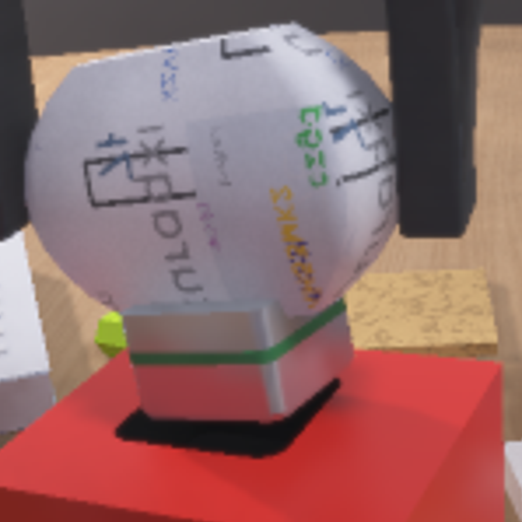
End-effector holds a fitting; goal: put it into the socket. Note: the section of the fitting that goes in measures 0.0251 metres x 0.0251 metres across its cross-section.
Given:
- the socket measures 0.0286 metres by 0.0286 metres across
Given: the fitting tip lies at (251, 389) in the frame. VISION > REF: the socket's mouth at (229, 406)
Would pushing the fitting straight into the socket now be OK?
Not yet. Swing the fitting's rear end 5.2° right and 6.7° toward the camera, pivoting on its tip. Roll it 5.0° counterclockwise, as seen from its rear end. Move the fitting 4 mm left and 2 mm away from the camera. Then slide it straight in.
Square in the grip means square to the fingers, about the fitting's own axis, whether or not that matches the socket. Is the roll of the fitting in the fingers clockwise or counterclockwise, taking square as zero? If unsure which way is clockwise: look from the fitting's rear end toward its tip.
clockwise
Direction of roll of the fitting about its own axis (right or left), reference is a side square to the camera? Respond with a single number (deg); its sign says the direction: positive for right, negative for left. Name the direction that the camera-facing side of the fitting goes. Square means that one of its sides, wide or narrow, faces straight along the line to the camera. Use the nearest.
-34.8
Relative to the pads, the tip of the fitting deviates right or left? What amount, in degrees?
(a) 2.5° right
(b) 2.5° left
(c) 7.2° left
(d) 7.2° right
d
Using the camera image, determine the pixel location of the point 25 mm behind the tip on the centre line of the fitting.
(218, 229)
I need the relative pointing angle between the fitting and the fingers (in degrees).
8.5°
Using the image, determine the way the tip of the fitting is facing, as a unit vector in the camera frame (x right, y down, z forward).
[0.18, 0.93, 0.32]
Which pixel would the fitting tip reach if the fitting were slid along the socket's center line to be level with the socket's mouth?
(254, 410)
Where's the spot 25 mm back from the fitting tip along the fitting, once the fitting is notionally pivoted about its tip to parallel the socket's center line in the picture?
(234, 231)
